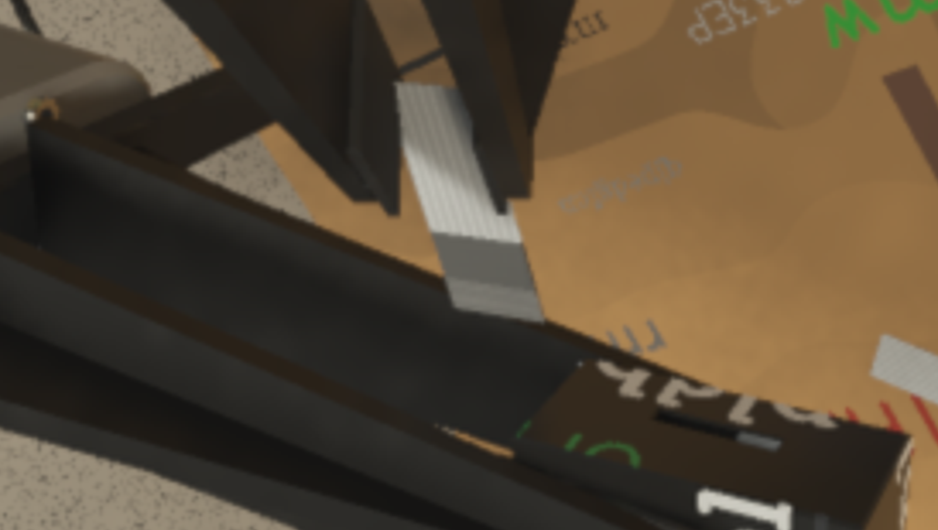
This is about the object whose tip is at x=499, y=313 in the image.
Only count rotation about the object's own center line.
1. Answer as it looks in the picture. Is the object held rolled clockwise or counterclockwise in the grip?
clockwise

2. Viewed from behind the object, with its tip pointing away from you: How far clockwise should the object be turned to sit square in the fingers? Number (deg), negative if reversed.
-29
